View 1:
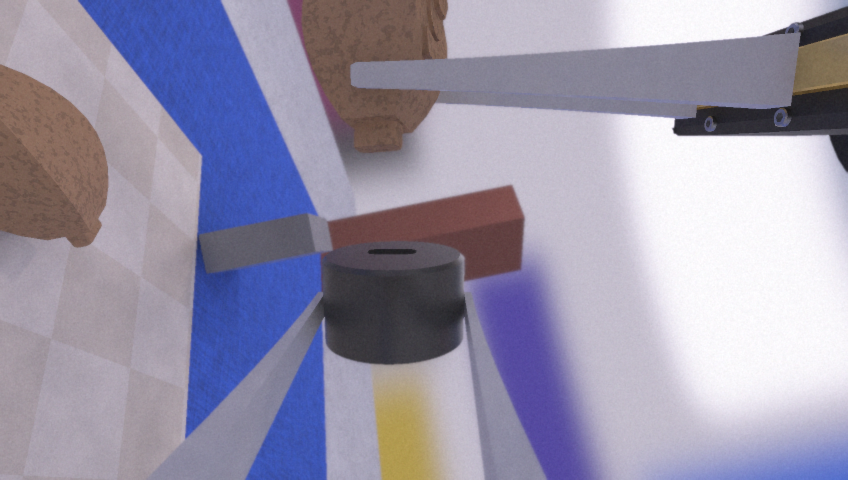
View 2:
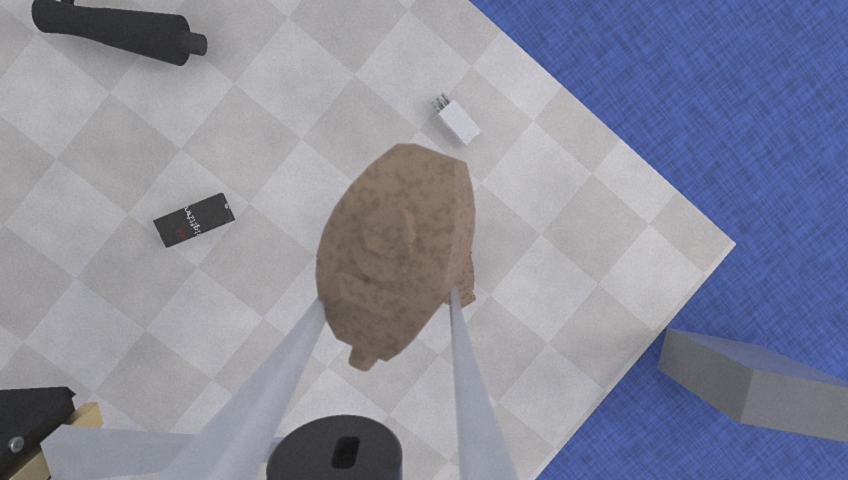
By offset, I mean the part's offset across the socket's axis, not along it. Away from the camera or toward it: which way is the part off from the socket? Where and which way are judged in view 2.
away
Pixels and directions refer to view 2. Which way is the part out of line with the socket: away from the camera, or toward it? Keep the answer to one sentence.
It is out of line away from the camera.
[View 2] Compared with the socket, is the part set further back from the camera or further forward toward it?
Further back
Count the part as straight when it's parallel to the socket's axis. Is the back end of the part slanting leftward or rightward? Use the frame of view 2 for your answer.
It slants rightward.
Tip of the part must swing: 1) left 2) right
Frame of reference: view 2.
2
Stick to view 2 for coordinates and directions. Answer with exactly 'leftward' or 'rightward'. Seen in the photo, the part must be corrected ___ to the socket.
leftward
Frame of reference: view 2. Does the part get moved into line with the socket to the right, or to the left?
left
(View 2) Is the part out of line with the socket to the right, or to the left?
right
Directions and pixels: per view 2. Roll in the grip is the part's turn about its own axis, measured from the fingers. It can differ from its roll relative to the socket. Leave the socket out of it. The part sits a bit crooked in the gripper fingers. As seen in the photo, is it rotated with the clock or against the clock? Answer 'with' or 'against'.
with
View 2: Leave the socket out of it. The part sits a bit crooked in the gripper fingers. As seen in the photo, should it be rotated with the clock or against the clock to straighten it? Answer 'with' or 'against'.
against
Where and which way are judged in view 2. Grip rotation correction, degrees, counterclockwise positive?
+16°
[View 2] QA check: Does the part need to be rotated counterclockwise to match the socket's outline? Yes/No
Yes
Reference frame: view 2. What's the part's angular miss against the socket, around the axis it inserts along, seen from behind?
16 degrees clockwise
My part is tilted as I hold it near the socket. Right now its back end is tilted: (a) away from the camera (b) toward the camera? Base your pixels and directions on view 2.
b
